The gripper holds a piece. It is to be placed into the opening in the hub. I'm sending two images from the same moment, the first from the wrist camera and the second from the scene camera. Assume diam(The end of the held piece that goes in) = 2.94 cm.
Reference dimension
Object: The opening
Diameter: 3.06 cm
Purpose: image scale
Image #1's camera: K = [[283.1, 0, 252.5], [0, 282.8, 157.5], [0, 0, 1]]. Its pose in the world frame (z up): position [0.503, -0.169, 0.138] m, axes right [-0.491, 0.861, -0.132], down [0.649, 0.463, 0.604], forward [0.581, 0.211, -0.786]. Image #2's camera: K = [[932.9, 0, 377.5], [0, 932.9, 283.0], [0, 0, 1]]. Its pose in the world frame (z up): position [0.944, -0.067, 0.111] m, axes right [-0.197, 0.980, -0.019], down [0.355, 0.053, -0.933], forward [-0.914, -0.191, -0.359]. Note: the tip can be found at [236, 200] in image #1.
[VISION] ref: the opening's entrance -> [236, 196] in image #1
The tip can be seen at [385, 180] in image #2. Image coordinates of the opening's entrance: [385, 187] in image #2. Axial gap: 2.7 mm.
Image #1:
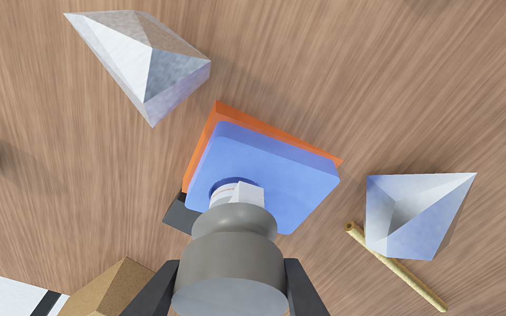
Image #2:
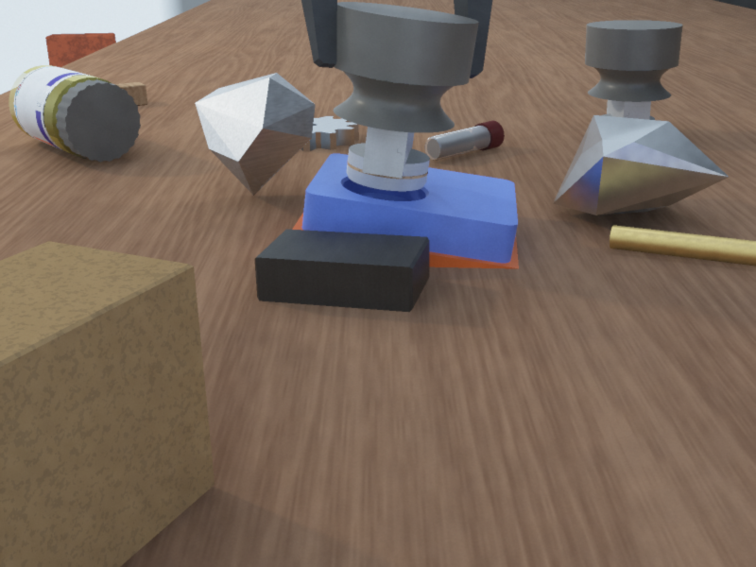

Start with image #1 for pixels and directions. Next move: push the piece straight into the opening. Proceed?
Yes. It's lined up and straight, so guide it straight in.
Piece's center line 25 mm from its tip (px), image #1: [234, 236]
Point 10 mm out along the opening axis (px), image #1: [235, 210]
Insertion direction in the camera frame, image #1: [0.00, -0.66, 0.75]
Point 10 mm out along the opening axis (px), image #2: [388, 160]
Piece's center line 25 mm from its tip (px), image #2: [394, 112]
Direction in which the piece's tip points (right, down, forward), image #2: [-0.12, 0.93, 0.35]
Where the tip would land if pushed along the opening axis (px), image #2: [384, 187]
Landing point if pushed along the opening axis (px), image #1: [236, 196]
